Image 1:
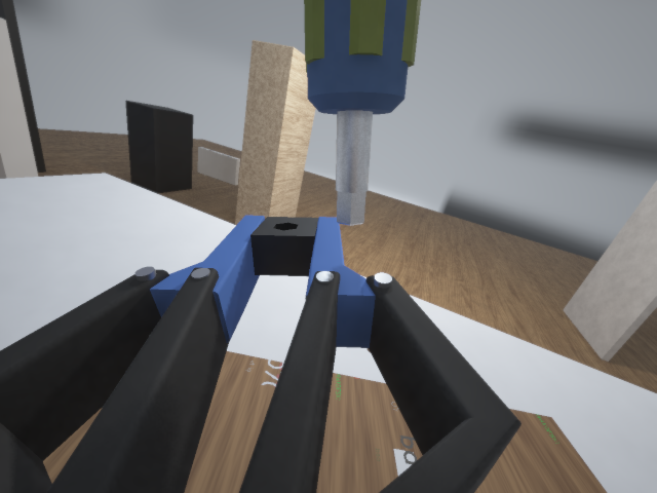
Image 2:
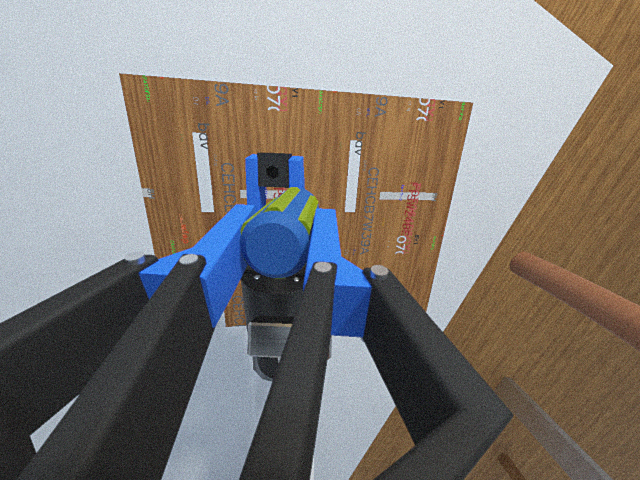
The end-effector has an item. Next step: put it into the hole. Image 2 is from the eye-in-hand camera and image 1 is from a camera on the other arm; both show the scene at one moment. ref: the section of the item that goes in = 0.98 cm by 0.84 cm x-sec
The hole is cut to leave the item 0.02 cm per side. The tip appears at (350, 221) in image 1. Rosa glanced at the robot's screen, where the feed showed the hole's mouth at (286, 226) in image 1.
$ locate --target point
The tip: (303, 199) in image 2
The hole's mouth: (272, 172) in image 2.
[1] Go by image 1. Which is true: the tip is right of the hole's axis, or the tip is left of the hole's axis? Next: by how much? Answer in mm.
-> Right, 22.3 mm
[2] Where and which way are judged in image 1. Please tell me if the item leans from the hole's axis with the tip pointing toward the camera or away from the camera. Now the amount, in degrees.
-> 0°
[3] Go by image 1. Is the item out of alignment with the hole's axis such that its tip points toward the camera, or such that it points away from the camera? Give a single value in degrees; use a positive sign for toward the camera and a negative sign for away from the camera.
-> 0
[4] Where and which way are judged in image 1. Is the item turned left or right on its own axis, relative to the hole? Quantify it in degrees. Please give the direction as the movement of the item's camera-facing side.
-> Left, 2°
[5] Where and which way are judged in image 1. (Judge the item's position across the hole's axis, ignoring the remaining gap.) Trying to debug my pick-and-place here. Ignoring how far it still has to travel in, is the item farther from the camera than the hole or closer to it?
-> Closer
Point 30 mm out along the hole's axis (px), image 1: (281, 143)
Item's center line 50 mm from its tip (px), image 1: (358, 26)
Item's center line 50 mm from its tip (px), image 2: (293, 215)
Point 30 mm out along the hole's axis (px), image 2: (261, 176)
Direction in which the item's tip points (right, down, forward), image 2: [0.05, -0.33, 0.94]
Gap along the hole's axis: 7.6 mm
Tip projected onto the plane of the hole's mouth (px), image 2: (304, 197)
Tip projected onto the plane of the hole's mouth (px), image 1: (349, 243)
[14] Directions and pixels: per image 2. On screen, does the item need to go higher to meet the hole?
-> Yes
